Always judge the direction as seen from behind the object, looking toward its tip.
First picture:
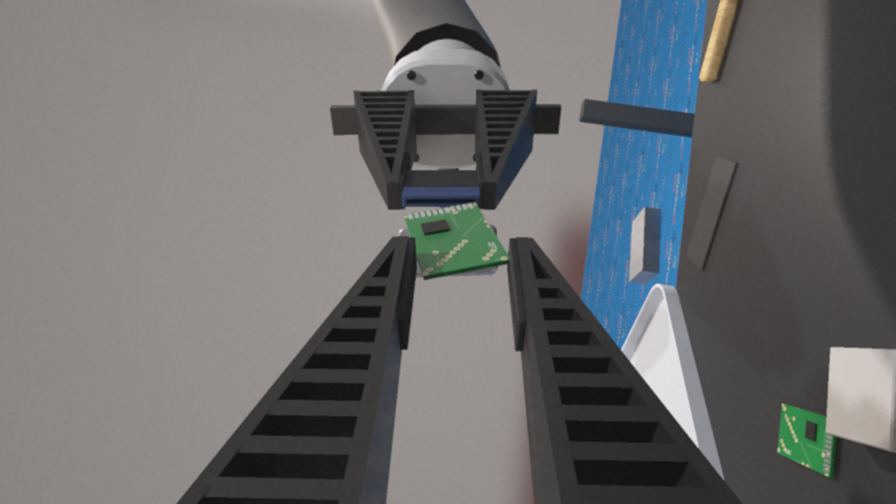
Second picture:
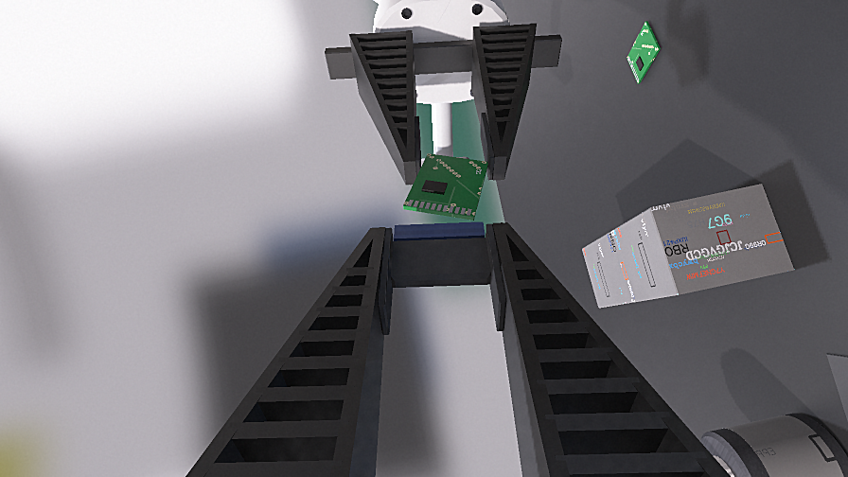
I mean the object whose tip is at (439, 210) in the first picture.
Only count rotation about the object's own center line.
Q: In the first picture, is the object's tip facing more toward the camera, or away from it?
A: away
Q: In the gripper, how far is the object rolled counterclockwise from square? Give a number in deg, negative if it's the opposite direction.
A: 4
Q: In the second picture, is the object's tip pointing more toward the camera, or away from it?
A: toward
